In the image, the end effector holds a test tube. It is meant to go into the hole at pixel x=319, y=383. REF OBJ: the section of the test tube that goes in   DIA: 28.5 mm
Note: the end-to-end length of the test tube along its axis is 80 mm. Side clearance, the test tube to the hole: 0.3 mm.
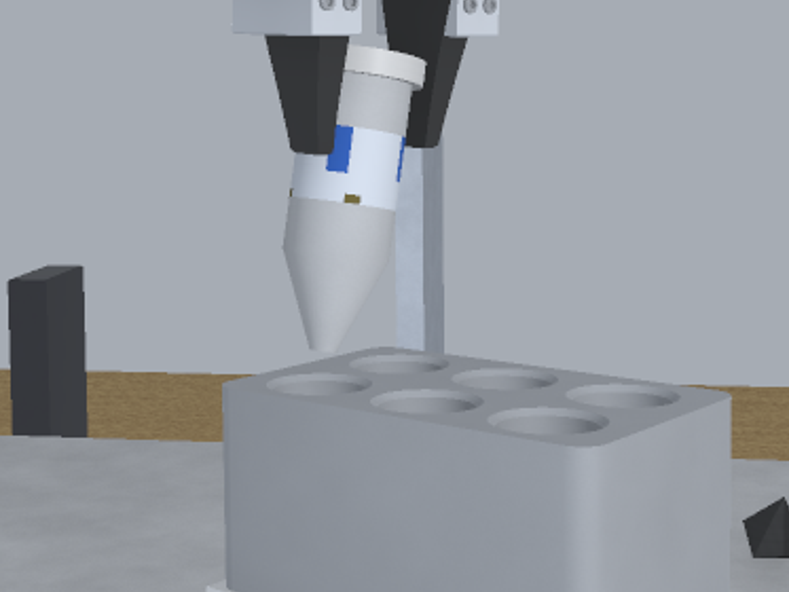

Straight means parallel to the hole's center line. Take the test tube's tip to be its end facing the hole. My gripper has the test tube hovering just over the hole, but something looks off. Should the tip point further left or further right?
Further right.

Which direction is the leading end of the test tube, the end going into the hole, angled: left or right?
left

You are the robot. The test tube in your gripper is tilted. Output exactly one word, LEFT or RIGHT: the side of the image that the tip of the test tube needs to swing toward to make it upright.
RIGHT

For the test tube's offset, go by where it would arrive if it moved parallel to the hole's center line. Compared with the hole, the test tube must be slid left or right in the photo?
Left

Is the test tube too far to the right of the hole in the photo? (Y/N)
Y

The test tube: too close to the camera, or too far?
Too close

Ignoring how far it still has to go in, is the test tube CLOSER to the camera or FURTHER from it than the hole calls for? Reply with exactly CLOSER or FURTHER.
CLOSER

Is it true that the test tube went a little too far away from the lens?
No

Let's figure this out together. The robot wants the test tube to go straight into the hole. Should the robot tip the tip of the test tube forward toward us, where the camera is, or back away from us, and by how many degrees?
Back away from us, 7 degrees.

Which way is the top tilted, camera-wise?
Away from the camera.
